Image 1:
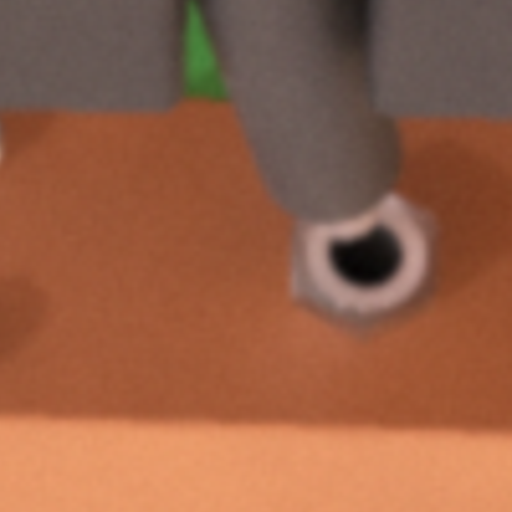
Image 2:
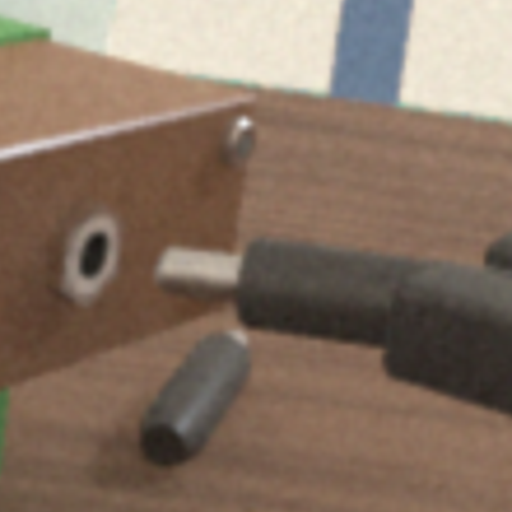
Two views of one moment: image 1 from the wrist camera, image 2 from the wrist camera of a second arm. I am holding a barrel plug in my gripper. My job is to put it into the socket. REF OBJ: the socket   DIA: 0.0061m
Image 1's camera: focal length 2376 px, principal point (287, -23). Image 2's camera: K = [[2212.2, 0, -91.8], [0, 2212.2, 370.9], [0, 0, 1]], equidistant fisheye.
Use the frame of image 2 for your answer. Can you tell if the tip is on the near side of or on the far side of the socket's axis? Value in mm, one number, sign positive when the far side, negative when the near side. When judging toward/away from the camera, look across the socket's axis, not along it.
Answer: 2.0
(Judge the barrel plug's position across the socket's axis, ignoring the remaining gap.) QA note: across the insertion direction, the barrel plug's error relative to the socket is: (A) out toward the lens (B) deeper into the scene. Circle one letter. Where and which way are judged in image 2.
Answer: B
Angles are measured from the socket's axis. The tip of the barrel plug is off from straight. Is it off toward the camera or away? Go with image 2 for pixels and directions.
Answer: toward
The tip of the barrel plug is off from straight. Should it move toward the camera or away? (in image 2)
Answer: away
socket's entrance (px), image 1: (365, 254)
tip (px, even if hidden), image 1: (346, 207)
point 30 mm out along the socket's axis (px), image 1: (399, 67)
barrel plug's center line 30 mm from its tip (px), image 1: (298, 49)
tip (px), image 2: (163, 270)
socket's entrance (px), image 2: (93, 255)
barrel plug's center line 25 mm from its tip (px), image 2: (369, 299)
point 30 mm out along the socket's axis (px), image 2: (315, 327)
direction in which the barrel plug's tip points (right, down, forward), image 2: [-0.87, -0.15, 0.47]
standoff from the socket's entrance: 8.3 mm
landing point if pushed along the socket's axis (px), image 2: (104, 251)
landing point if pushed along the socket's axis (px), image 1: (338, 254)
